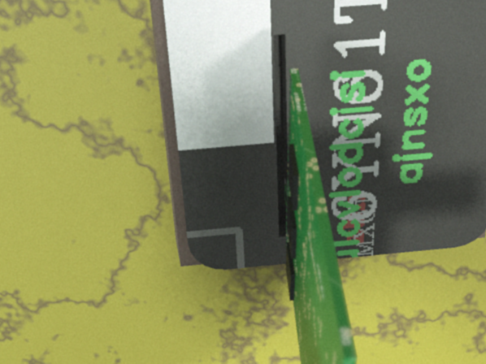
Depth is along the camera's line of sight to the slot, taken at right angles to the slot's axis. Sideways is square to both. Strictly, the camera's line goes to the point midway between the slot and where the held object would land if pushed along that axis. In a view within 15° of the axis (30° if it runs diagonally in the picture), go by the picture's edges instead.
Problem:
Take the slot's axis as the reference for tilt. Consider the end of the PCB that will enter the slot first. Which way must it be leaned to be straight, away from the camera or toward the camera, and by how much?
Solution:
Away from the camera, 14°
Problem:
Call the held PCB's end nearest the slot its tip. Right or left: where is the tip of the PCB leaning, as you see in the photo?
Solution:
right
